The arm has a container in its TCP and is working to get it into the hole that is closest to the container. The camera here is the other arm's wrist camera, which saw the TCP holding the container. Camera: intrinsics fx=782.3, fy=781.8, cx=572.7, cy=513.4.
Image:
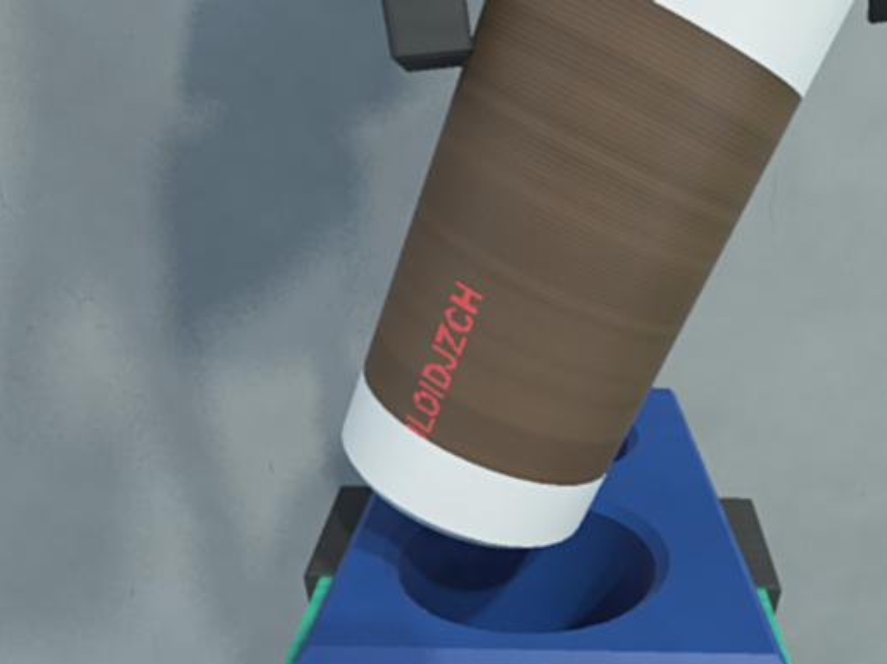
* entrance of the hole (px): (528, 548)
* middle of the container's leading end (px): (463, 478)
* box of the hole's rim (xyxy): [396, 491, 657, 624]
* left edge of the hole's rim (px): (397, 549)
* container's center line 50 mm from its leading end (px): (593, 172)
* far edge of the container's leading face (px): (468, 431)
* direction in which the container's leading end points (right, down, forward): [-0.41, 0.80, 0.44]
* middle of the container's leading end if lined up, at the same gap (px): (529, 496)
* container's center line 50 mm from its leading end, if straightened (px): (454, 136)
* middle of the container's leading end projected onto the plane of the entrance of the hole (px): (464, 529)
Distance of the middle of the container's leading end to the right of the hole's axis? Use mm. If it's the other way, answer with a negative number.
-10.4
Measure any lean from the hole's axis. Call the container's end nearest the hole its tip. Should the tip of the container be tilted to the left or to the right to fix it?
The tip should be tilted to the right.
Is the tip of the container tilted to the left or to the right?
The tip is tilted to the left.
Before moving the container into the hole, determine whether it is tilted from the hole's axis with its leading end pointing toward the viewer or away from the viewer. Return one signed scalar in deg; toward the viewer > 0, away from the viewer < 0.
-3
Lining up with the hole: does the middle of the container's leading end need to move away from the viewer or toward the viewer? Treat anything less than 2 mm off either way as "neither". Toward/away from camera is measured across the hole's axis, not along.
toward
